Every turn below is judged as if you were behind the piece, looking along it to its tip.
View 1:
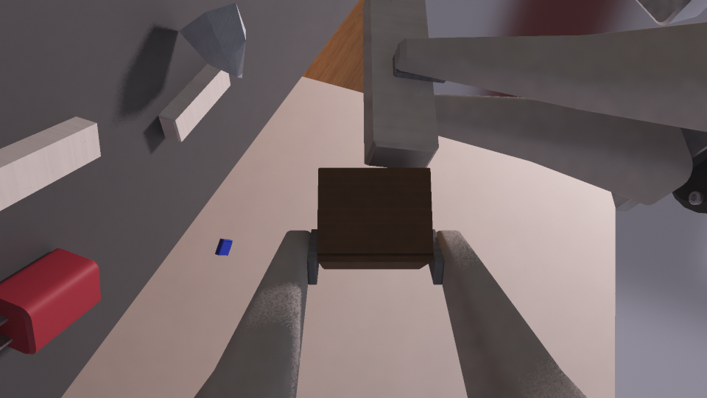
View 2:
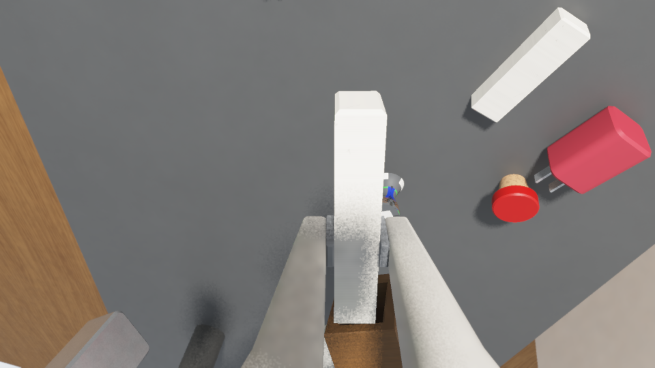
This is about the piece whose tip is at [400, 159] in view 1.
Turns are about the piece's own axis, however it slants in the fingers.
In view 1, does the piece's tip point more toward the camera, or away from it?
Toward
